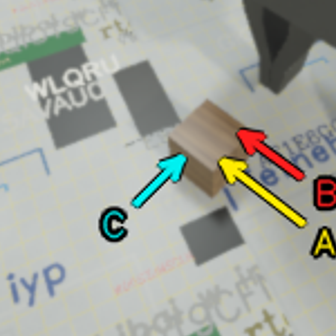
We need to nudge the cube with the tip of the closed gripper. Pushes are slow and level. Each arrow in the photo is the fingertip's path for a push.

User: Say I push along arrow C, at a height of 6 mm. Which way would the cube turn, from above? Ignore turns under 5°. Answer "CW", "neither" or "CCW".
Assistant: CW
